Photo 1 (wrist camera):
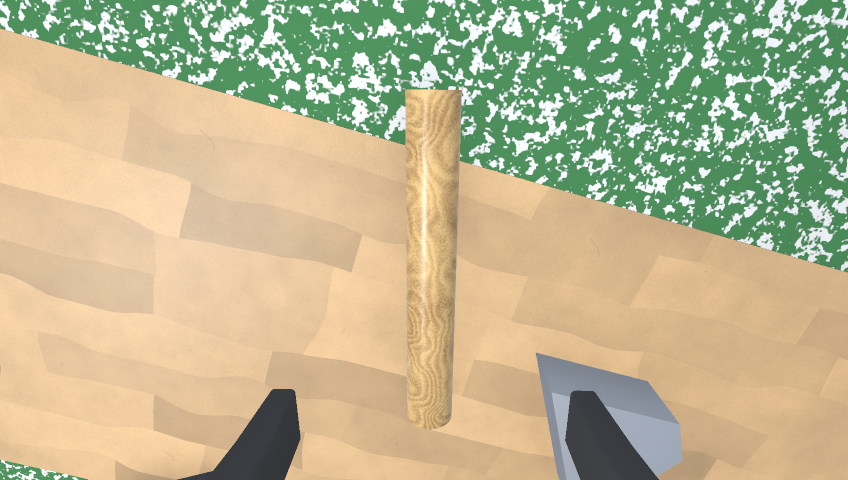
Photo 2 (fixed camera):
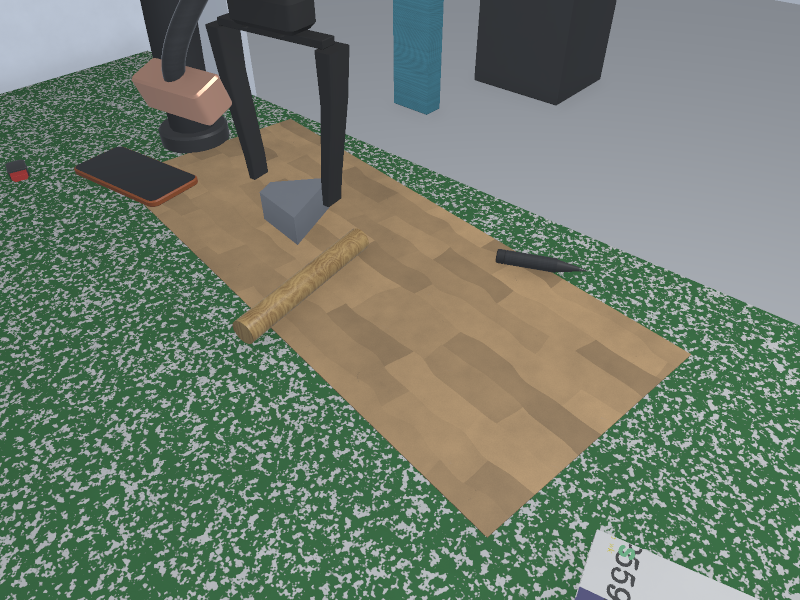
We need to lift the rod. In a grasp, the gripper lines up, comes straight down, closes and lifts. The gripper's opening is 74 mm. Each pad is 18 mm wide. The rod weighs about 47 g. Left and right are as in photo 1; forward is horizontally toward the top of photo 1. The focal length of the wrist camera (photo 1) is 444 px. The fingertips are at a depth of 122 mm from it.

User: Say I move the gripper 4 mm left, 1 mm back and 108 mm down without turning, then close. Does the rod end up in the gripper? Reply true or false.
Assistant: true
